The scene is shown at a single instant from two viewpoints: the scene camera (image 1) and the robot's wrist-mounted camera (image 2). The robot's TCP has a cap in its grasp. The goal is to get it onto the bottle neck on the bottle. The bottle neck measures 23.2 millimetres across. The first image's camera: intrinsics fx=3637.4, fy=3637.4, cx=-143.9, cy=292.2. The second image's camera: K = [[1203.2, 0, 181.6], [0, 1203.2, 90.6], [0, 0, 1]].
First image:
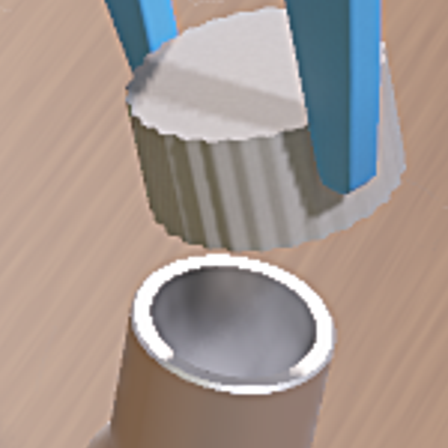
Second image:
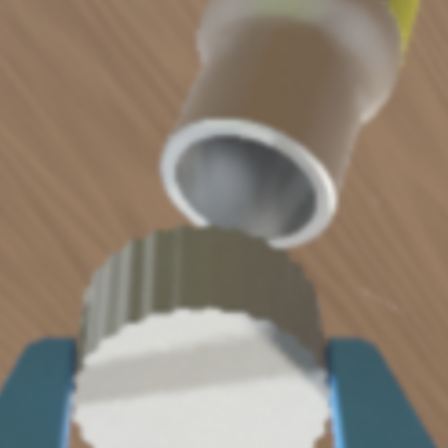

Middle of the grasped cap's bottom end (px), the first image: [276, 181]
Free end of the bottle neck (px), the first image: [233, 320]
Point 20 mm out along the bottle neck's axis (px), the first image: [261, 182]
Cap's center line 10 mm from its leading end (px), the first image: [260, 102]
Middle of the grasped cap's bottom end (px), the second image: [201, 317]
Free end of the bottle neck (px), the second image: [245, 189]
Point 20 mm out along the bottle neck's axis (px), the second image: [199, 310]
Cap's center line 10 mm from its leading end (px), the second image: [201, 379]
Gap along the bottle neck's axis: 19.4 mm
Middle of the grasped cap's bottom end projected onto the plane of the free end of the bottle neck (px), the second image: [245, 200]
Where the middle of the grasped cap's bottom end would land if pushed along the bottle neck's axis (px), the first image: [249, 314]

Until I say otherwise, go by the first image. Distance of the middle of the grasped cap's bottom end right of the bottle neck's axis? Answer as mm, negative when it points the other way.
1.6

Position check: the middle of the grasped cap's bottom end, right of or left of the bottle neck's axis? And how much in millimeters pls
1.6 mm right

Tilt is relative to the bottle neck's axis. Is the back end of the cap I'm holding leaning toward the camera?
No.

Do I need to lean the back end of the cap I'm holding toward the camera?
Yes.

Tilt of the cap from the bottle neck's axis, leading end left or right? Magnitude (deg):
19.5 degrees right

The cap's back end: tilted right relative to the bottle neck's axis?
No

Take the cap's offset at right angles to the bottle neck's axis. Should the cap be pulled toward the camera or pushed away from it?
pulled

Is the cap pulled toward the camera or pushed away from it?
pushed
